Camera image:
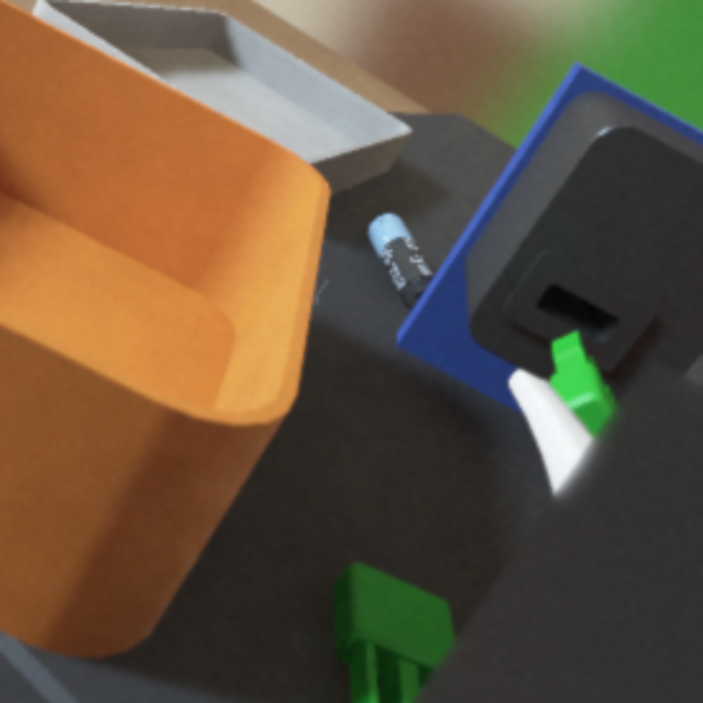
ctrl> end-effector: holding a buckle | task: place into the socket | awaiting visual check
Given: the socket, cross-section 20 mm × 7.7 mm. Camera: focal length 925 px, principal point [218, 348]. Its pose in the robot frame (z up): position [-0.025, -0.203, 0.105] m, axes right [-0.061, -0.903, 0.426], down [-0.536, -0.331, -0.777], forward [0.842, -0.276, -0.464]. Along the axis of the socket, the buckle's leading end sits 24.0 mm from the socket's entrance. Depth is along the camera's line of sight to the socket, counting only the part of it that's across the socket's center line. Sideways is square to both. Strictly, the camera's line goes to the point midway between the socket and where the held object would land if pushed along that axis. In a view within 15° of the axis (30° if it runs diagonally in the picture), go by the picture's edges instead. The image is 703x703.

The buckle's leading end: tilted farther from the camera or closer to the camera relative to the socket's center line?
Farther

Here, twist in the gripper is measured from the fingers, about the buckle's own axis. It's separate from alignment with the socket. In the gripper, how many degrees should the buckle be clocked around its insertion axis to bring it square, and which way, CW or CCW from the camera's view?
30° CCW

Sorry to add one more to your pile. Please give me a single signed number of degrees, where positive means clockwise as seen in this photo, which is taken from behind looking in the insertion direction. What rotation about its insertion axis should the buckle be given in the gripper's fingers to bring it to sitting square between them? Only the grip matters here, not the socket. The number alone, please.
-30

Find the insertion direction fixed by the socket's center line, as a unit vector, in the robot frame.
[0.95, -0.30, 0.00]

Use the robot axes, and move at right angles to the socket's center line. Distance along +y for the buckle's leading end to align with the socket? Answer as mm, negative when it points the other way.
0.3

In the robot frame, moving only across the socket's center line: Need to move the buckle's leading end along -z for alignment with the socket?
No

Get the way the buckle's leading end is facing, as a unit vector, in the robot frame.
[0.91, -0.40, -0.08]

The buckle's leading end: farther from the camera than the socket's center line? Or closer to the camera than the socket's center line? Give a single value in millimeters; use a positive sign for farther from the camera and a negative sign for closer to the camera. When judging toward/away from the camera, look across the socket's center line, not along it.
2.9

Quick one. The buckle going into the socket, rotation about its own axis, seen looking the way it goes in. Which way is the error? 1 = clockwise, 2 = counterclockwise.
1

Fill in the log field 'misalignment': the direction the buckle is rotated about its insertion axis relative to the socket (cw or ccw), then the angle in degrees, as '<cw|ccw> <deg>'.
cw 29
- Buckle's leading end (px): [581, 367]
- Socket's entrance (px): [577, 313]
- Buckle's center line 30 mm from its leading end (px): [594, 415]
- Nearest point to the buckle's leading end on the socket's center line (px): [591, 353]
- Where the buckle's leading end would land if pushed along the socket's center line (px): [568, 326]
